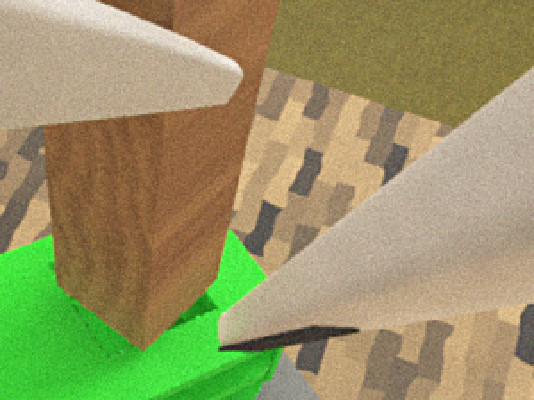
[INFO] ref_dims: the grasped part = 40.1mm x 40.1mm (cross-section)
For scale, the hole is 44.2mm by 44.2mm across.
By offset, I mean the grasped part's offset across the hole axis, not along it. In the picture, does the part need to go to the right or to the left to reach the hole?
It needs to go to the left.

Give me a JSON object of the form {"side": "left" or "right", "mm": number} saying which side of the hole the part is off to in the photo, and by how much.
{"side": "right", "mm": 1.7}

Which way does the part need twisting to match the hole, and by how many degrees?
Clockwise, 19°

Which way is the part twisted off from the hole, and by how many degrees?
Counterclockwise, 19°

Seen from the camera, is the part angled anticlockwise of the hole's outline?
Yes

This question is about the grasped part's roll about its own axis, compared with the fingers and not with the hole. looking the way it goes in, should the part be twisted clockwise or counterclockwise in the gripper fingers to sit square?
clockwise

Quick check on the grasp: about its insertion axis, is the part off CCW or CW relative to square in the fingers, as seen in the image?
CCW

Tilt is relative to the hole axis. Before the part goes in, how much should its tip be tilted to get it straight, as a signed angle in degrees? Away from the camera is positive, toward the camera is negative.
-3°

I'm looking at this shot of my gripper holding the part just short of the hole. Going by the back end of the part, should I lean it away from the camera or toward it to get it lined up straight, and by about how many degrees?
Away from the camera, 3°

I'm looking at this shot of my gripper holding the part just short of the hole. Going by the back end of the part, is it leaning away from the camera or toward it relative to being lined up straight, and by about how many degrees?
Toward the camera, 3°

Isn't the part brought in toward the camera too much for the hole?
Yes

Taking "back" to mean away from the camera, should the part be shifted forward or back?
back

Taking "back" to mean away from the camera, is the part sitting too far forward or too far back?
too far forward
